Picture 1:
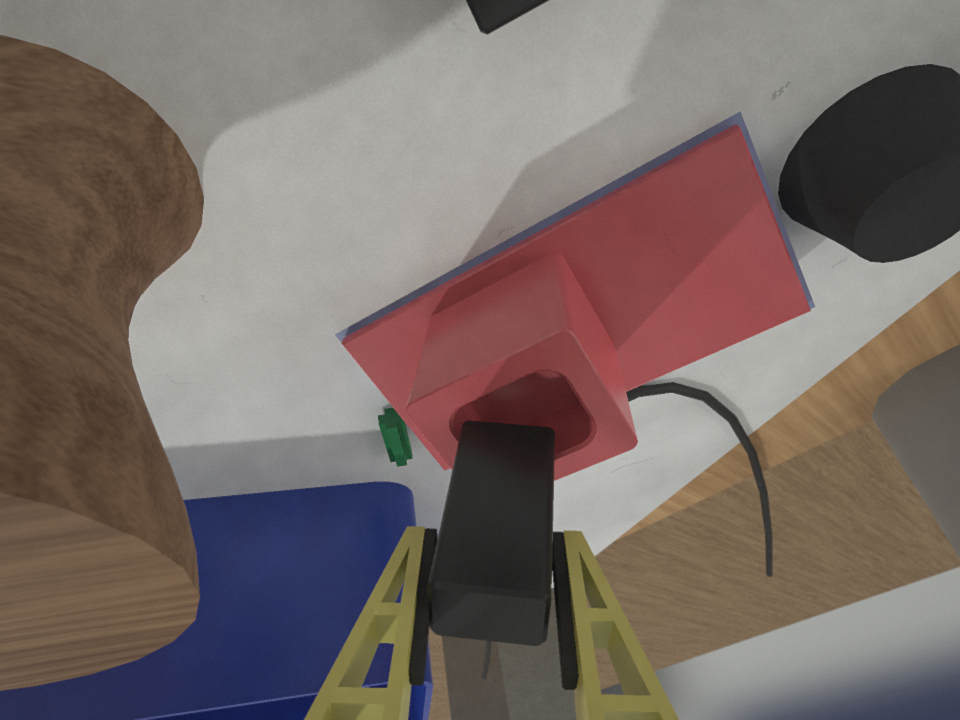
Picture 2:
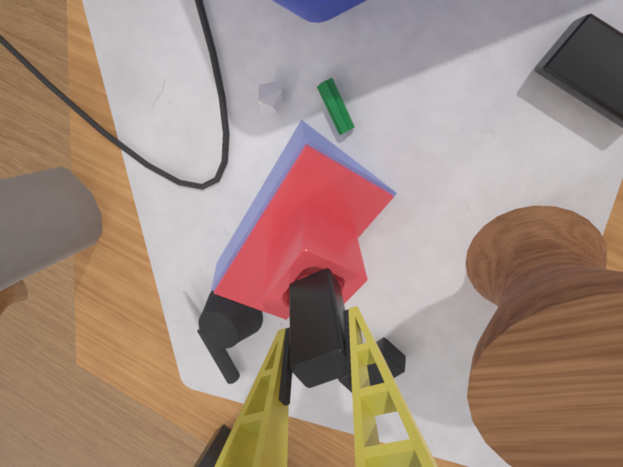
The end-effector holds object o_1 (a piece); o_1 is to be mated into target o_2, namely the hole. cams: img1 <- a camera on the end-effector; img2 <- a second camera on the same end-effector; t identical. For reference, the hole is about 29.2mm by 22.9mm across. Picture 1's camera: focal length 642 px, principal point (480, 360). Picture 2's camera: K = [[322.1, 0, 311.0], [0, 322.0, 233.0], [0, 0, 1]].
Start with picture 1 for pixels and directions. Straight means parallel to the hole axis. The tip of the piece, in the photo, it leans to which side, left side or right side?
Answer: right
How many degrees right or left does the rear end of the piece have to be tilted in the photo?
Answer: 3° right.
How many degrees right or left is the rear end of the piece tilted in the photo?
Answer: 3° left.
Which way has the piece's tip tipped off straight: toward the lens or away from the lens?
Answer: Toward the lens, by 2°.
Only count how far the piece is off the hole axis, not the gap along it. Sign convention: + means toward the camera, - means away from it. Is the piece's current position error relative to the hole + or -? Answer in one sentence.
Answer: The error is -.
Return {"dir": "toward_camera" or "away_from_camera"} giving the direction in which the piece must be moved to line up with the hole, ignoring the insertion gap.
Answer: {"dir": "toward_camera"}
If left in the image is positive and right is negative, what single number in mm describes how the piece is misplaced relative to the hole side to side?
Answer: +3.4 mm
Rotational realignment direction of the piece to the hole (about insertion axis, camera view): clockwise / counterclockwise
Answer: counterclockwise
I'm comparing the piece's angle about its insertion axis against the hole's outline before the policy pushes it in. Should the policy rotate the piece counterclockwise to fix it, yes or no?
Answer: Yes.
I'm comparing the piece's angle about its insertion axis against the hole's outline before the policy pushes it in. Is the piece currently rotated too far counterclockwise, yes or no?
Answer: No.
